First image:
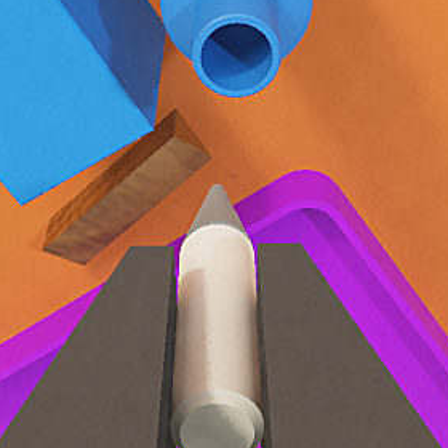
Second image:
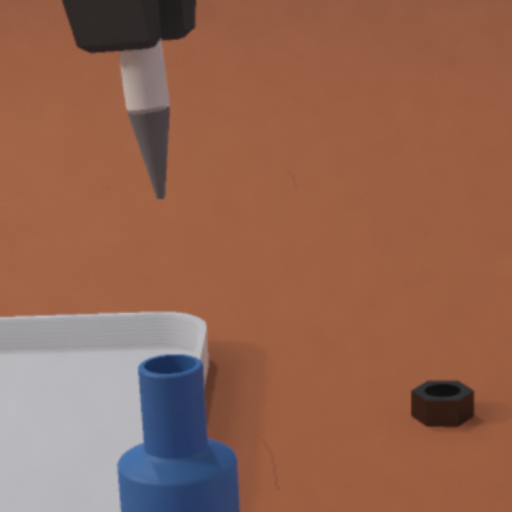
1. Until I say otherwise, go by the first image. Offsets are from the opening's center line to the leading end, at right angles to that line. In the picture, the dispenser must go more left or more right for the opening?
More right
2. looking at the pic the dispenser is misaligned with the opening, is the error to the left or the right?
to the left
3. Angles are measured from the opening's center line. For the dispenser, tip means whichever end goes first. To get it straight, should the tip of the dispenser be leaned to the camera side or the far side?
Lean it 5° to the camera side.
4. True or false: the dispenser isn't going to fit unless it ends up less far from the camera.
True
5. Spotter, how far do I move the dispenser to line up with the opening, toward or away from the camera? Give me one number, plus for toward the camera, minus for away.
+2.4 mm
